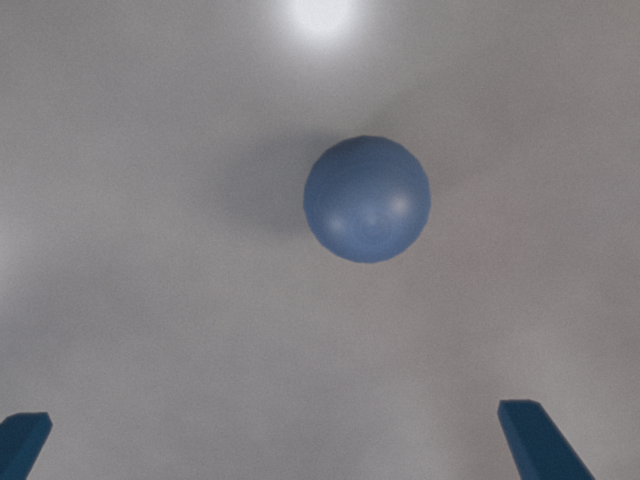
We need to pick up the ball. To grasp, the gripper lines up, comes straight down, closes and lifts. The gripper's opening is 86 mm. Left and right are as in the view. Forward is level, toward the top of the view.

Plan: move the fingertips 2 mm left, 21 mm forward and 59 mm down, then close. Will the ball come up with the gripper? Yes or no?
Yes

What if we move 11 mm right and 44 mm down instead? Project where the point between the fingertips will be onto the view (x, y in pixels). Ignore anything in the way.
(326, 282)

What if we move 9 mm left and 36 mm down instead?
(248, 299)
